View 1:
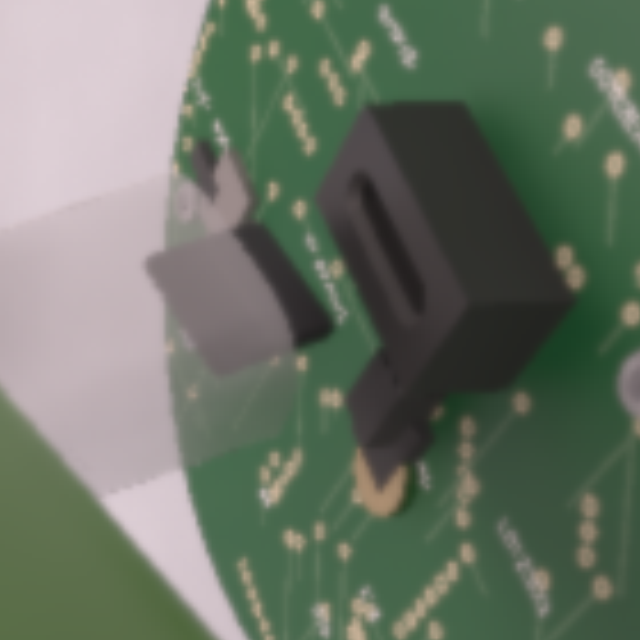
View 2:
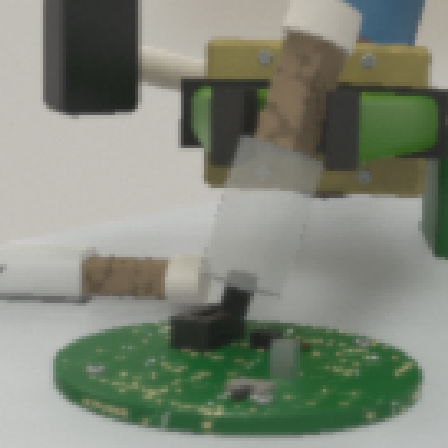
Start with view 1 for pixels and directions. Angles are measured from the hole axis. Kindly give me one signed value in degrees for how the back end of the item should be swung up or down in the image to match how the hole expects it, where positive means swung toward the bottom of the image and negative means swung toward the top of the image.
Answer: -17.1°
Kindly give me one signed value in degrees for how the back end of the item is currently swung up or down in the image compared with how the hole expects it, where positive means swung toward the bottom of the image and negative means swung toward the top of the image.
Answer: +17.1°
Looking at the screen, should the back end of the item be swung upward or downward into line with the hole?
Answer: upward
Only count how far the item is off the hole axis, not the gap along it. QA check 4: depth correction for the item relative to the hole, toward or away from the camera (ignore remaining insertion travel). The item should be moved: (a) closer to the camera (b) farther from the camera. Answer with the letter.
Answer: a
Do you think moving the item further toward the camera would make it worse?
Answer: No
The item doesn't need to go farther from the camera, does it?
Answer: No, it doesn't.
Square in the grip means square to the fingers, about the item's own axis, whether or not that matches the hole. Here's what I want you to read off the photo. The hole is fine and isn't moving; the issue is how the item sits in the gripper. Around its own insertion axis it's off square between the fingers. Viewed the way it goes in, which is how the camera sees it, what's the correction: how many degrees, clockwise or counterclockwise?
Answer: 21.4 degrees counterclockwise
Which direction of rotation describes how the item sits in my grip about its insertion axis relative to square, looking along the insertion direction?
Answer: Clockwise
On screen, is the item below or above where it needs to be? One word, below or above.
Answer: below
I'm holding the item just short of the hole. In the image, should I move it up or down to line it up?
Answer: up
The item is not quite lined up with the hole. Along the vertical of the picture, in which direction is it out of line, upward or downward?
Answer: Downward
